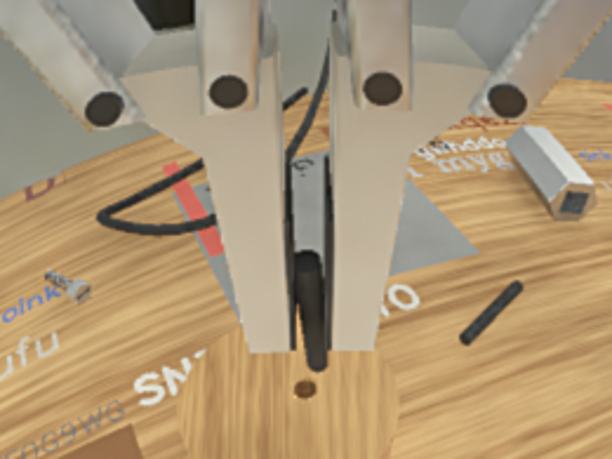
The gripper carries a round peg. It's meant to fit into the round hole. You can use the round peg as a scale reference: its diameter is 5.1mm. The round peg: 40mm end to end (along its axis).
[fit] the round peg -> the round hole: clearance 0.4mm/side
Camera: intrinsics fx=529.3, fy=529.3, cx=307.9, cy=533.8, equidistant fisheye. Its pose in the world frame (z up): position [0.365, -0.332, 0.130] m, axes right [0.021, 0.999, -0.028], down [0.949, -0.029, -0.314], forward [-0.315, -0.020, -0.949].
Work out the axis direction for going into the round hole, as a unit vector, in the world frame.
[0.00, 0.00, -1.00]
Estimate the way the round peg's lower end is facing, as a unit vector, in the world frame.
[-0.19, 0.04, -0.98]
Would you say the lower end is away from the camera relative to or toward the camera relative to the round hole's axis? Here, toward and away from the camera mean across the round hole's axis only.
toward
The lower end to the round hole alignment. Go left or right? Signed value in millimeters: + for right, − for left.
-3
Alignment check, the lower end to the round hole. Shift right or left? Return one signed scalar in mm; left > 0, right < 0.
3
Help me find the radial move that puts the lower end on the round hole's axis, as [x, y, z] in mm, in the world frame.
[-2.3, -3.3, 0.0]
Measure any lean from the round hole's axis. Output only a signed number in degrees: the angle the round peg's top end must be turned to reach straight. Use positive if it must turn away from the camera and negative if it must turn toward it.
11
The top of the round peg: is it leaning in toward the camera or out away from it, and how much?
In toward the camera, 11 degrees
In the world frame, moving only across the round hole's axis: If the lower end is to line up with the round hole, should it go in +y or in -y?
-y
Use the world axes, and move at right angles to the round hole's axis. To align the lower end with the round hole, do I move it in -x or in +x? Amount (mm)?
-x, 2 mm
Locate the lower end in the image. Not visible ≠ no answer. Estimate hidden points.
[317, 362]
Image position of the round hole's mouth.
[305, 387]
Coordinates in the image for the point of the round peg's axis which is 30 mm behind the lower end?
[309, 291]
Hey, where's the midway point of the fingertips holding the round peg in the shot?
[310, 312]
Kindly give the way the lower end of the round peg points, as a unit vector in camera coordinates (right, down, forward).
[0.06, 0.12, 0.99]
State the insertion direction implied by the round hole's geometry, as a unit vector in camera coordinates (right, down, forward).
[0.03, 0.31, 0.95]
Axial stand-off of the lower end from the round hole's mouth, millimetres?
14 mm
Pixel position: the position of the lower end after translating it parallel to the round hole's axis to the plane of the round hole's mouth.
[318, 395]
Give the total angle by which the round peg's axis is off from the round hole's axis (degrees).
11°
